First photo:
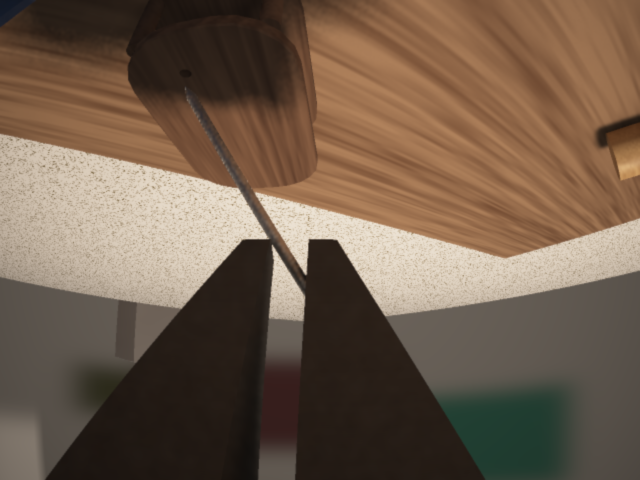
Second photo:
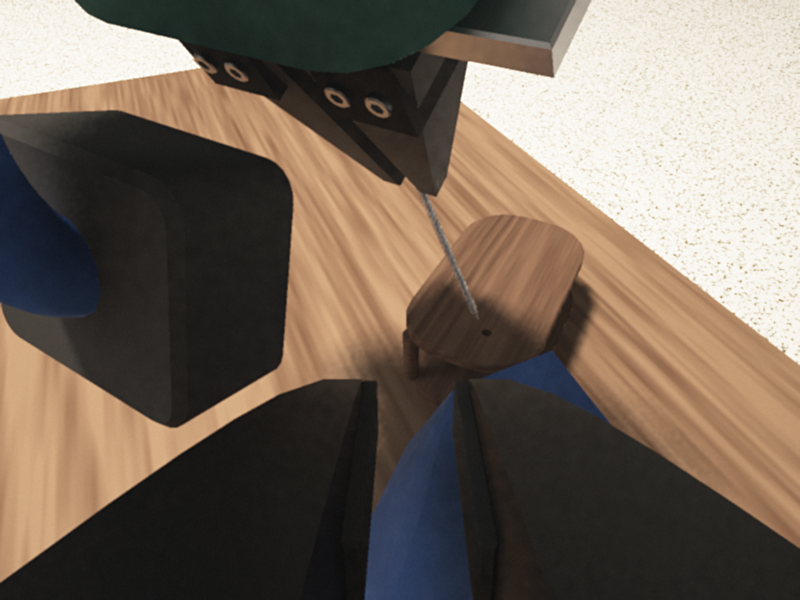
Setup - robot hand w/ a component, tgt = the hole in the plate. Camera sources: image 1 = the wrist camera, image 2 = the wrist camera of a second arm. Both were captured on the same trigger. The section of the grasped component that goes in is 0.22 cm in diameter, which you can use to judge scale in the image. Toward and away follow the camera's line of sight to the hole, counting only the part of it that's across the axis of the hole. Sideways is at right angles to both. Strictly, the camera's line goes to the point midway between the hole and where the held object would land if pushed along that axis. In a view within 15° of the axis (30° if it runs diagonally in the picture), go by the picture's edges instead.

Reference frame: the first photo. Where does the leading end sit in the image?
[185, 86]
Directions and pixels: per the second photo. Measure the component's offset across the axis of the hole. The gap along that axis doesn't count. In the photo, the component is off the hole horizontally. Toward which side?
The left side
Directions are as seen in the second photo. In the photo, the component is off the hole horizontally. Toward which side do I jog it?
The right side
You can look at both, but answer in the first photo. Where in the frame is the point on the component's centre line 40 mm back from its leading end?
[275, 238]
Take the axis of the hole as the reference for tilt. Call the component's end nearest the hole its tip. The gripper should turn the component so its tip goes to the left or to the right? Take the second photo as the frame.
So the tip goes to the left.
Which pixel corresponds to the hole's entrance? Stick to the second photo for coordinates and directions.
[486, 332]
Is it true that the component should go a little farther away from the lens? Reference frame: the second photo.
Yes
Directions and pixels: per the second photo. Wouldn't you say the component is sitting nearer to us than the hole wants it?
Yes
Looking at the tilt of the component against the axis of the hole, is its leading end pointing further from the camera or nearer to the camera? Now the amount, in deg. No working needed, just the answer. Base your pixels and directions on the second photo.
Nearer, 19 degrees
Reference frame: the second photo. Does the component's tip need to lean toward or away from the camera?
It needs to lean away from the camera.
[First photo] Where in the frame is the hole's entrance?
[185, 73]
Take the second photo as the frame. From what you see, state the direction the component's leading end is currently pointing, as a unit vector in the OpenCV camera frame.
[0.41, 0.87, 0.28]
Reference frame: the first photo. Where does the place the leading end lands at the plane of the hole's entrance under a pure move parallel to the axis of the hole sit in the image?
[190, 65]
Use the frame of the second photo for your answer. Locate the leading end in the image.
[477, 319]
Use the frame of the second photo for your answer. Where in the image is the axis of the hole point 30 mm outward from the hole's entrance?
[495, 251]
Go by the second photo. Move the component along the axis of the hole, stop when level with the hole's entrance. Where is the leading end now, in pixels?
[476, 335]
